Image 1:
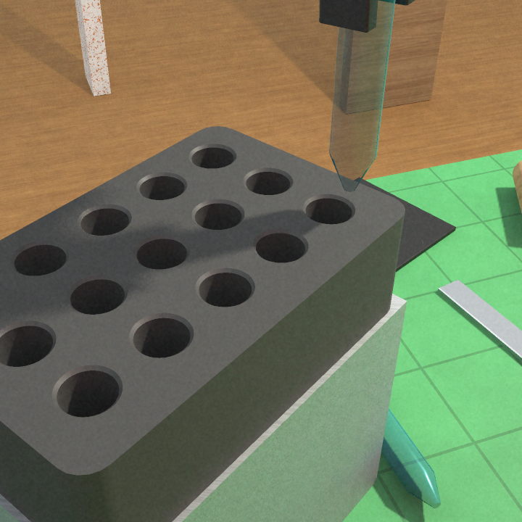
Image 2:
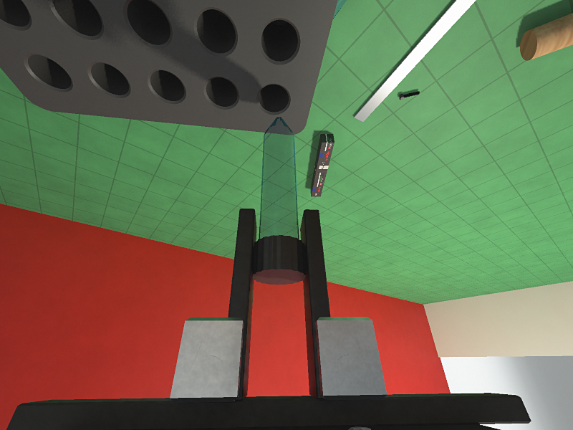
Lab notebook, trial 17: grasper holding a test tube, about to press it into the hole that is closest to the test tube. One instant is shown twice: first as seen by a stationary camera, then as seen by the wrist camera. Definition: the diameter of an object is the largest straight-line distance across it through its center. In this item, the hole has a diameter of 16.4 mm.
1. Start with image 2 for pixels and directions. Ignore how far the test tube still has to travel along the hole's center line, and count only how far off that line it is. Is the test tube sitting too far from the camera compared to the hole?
Yes

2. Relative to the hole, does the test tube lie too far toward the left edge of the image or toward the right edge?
It lies too far toward the right edge.

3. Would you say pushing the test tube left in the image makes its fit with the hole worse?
No
